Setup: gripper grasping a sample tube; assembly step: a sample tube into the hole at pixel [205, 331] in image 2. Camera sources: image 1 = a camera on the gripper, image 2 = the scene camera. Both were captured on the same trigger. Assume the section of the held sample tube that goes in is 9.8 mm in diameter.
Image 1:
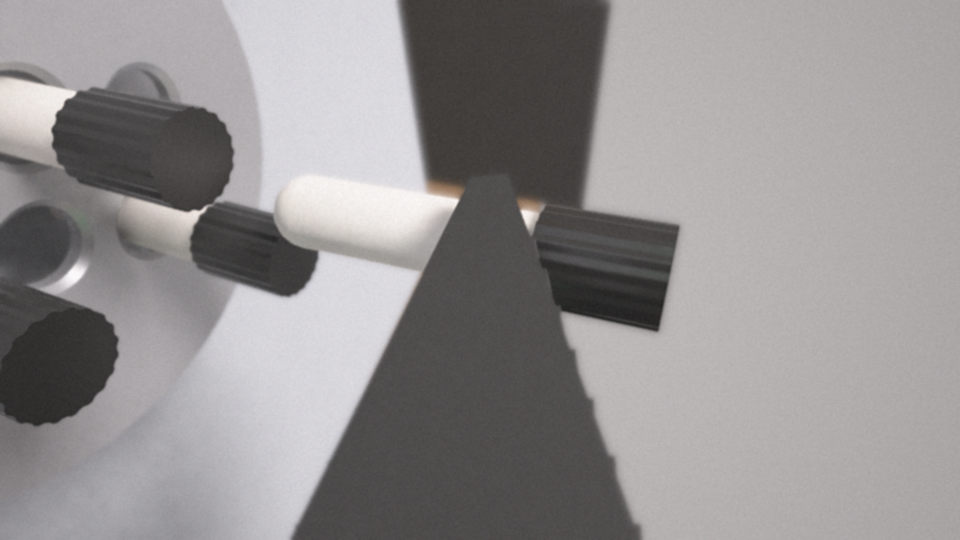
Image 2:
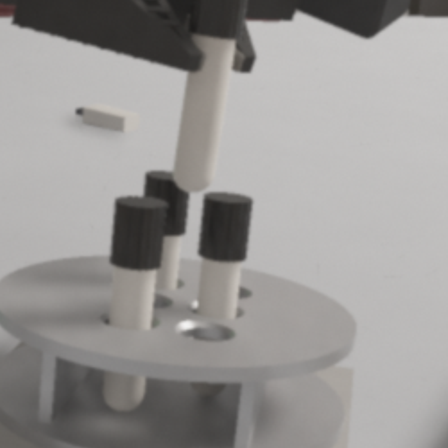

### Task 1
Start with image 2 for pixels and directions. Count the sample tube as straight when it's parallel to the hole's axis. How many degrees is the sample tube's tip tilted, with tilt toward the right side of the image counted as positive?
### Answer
-3°
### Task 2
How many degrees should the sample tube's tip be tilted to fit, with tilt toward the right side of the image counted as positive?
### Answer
3°
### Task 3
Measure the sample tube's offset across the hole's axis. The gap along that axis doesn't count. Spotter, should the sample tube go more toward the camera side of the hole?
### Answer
Yes
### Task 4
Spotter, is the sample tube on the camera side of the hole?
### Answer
No
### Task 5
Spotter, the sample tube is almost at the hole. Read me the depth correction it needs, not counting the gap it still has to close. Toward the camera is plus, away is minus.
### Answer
+7.1 mm
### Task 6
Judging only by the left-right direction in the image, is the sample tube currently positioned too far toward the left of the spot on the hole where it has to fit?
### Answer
Yes
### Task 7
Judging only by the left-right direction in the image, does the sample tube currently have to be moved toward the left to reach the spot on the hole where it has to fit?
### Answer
No
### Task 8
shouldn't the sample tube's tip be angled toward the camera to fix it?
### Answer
yes
